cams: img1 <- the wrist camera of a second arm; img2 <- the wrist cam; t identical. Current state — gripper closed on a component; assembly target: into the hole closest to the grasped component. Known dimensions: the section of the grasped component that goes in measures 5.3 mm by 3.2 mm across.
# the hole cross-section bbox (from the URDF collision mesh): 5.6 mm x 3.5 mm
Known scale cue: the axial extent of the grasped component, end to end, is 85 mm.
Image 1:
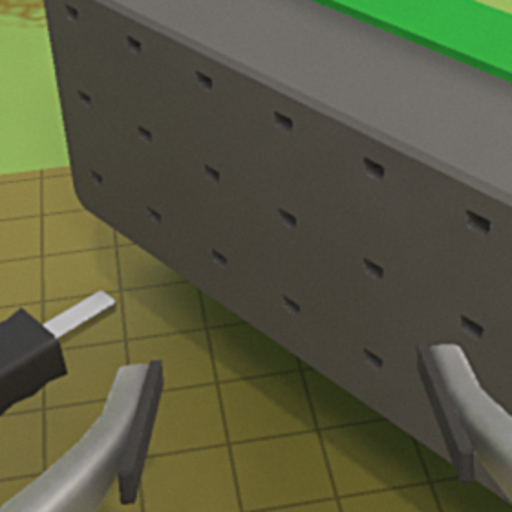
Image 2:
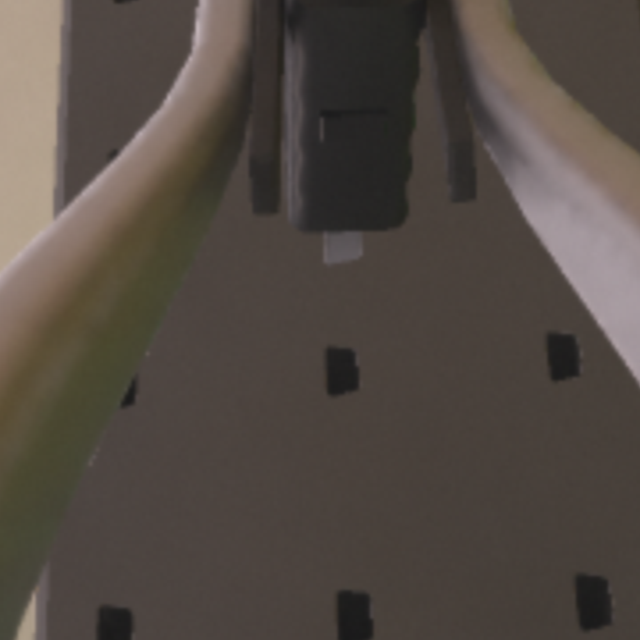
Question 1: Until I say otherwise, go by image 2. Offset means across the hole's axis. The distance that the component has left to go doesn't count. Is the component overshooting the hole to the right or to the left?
right
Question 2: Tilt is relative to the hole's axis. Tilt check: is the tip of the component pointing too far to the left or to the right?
left
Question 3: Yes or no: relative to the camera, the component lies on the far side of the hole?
No
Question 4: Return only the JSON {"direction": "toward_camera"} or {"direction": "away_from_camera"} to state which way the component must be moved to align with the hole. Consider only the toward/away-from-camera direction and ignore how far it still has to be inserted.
{"direction": "away_from_camera"}
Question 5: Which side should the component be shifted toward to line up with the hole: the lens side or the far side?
the far side
